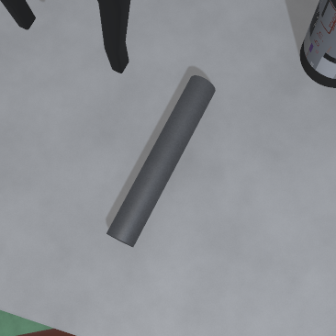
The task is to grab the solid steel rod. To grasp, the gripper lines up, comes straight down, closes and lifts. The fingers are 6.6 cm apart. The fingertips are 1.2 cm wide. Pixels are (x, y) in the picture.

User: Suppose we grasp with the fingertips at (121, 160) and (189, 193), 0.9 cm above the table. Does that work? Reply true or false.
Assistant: true
